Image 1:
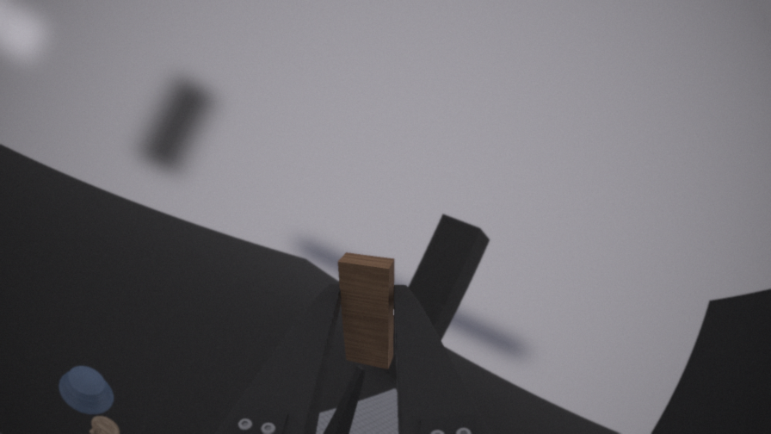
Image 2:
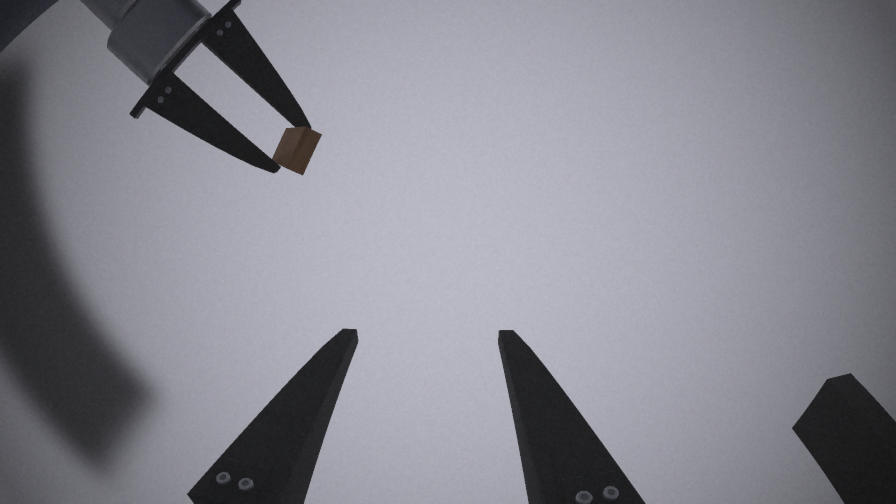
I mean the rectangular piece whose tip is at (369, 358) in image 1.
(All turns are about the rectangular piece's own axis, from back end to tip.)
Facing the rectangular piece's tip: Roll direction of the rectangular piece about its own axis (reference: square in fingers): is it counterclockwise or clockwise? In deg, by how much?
Counterclockwise, 16°

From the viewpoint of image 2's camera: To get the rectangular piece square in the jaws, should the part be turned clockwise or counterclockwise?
Clockwise
